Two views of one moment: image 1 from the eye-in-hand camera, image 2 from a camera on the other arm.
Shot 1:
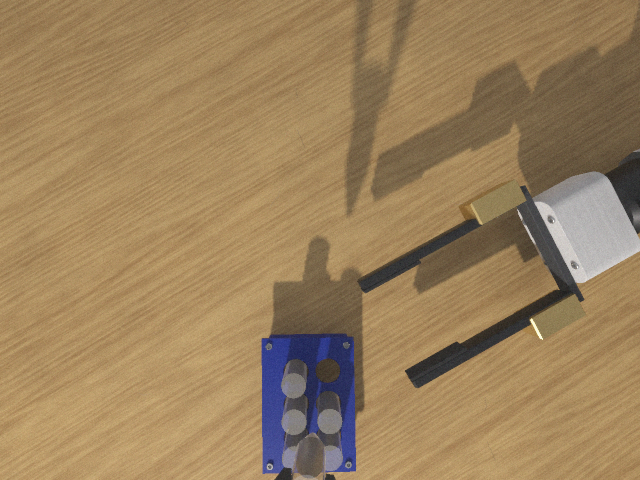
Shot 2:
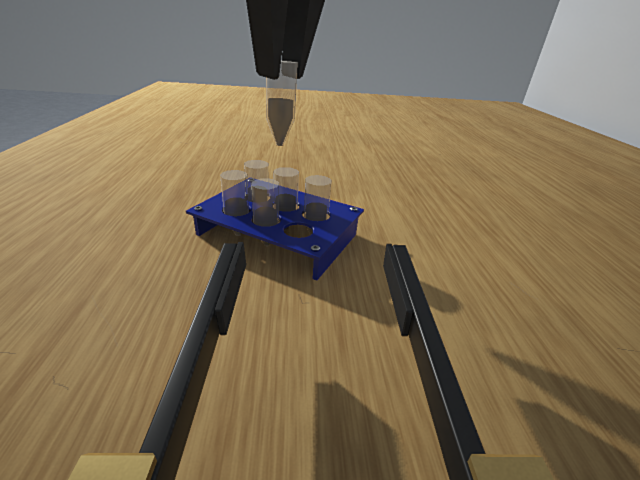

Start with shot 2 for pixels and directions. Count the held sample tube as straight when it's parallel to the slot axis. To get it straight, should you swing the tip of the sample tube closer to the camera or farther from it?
farther
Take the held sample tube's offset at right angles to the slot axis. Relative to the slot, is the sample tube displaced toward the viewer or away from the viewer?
Away from the viewer
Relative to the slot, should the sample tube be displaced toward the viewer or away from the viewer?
Toward the viewer
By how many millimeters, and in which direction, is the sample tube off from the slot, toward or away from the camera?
20 mm away from the camera
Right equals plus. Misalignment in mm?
-12 mm
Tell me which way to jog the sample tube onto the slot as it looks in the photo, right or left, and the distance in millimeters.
Right, 12 millimeters
